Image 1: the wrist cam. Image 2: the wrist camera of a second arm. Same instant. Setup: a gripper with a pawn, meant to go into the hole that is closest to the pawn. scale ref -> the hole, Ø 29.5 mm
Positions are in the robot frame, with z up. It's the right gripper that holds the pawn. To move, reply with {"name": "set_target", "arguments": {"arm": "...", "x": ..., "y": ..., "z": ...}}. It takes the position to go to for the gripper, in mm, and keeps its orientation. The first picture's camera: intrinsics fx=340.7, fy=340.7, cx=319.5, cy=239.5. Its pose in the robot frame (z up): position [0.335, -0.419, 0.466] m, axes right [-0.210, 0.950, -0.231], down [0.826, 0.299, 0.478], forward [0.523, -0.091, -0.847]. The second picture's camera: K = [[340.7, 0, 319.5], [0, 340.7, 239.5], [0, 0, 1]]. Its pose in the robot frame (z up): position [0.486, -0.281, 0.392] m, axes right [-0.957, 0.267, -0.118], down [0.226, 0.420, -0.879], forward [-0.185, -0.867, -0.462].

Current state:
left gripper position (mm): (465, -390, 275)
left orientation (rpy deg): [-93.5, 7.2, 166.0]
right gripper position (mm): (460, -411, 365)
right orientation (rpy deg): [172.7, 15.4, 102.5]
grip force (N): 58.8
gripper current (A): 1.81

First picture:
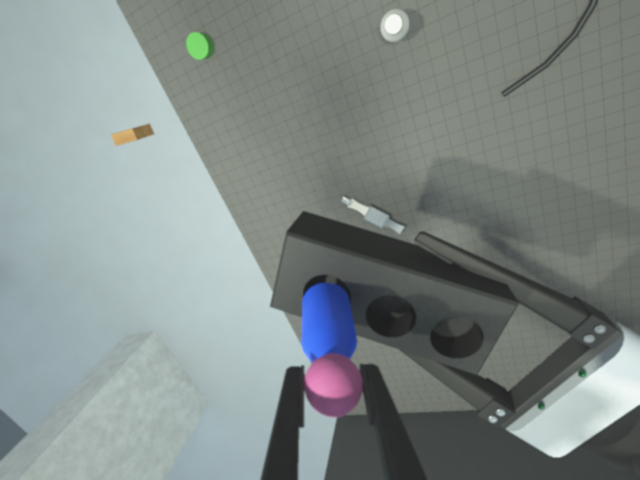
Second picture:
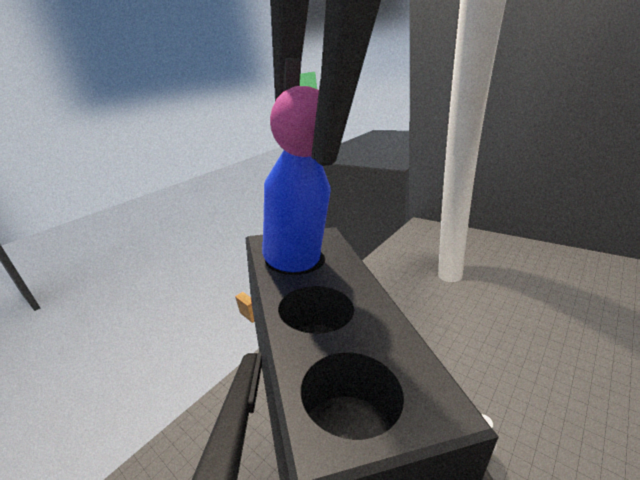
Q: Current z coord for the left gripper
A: 275

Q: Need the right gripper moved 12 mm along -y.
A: {"name": "set_target", "arguments": {"arm": "right", "x": 460, "y": -423, "z": 365}}

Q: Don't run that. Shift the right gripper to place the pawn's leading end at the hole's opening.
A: {"name": "set_target", "arguments": {"arm": "right", "x": 459, "y": -412, "z": 361}}
